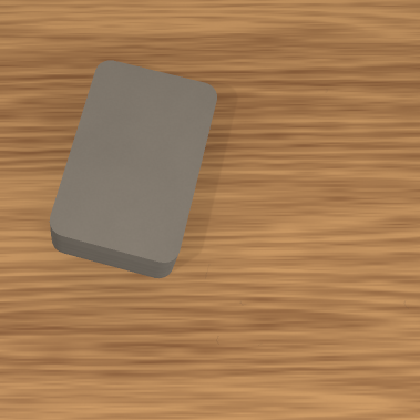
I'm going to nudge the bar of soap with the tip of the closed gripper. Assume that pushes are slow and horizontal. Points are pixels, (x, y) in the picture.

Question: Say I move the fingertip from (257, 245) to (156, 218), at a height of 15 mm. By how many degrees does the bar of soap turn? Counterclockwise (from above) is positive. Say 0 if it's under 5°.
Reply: -28
